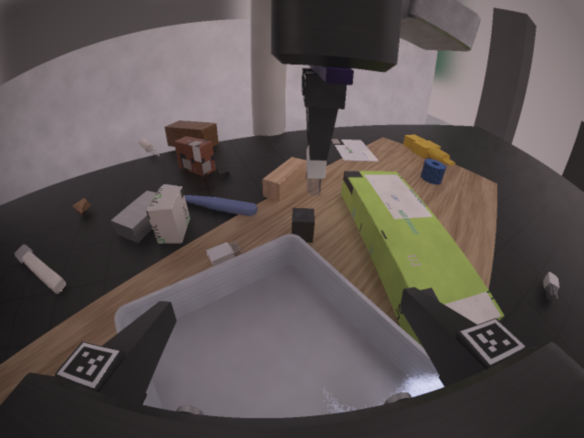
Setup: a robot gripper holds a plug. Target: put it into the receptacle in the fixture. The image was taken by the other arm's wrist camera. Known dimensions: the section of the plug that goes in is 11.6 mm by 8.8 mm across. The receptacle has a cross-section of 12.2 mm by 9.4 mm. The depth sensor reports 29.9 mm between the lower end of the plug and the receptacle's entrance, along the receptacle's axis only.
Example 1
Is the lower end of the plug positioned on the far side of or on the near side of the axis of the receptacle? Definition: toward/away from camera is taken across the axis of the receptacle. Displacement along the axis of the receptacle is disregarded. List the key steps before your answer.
Bottom at [314, 191], receptacle at [303, 214]
Gap along the axis ≈ 29.9 mm
Pushed straight in, it lands at [311, 224]
Its miss has a component of 8.9 px to the near side
Scale that way ≈ 0.77 px/mm
Offset = 8.9 / 0.77 = 11.6 mm
Answer: Near side
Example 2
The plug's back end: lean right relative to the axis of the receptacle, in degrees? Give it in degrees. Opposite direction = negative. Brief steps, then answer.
Bottom at [314, 191]
20 mm back along its center line: [315, 166]
If it were straight, that would be at [316, 165]
The difference has a component of 1.1 px left
At about 1.51 px/mm, that's 1.1 / 1.51 = 0.7 mm
Its back end leans asin(0.7 / 20) = 2° that way, so its bottom points right
Answer: -2
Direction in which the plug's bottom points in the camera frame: [0.02, 0.76, 0.65]
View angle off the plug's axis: 55°
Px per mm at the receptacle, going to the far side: 0.7
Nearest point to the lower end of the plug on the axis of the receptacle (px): [305, 182]
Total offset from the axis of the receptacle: 13.6 mm
